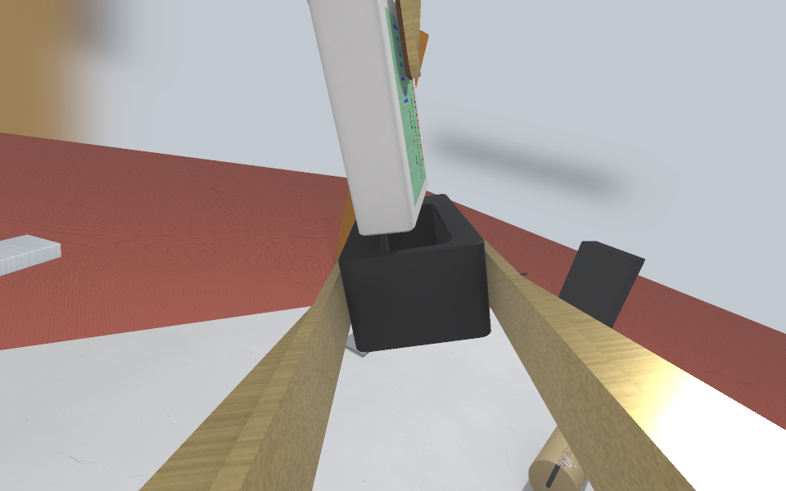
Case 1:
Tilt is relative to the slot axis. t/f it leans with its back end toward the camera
true
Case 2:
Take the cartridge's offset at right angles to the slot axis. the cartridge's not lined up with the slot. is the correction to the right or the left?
to the right
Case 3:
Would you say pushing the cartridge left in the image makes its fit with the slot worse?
Yes
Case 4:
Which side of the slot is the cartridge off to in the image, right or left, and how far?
Left, 3.1 mm
